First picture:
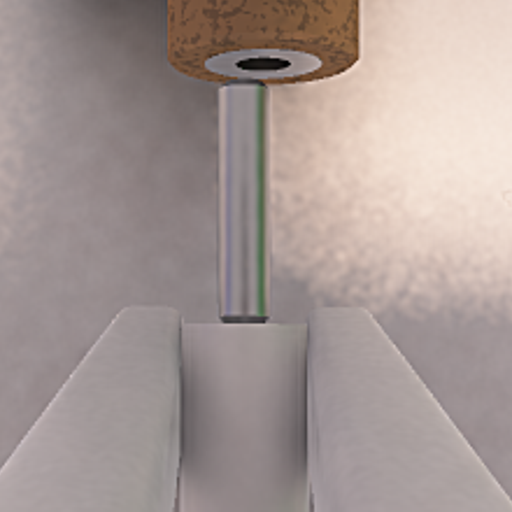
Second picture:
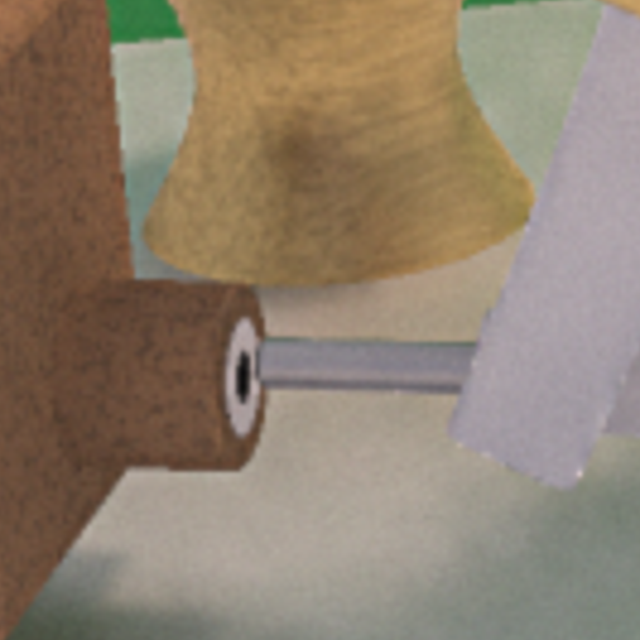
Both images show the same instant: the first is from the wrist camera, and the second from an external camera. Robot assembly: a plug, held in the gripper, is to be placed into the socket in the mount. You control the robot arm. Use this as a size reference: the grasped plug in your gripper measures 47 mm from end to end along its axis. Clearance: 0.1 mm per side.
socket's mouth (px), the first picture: (263, 63)
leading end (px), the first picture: (244, 82)
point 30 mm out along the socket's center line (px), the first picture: (264, 460)
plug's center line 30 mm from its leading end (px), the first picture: (243, 489)
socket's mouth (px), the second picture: (243, 377)
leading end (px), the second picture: (259, 362)
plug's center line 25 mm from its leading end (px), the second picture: (580, 372)
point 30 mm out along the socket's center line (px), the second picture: (627, 386)
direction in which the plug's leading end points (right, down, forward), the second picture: [-0.94, -0.06, 0.34]
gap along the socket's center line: 0.002 m
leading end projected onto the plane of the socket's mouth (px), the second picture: (235, 362)
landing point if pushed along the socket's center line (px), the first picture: (244, 57)
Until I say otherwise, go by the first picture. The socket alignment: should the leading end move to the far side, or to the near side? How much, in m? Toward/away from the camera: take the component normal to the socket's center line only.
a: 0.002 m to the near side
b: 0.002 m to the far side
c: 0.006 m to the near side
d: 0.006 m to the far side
b
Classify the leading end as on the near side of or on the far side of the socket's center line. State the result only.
near side
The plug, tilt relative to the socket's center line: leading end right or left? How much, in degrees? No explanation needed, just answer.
0 deg
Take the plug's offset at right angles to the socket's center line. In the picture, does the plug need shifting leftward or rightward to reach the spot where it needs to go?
It needs shifting rightward.
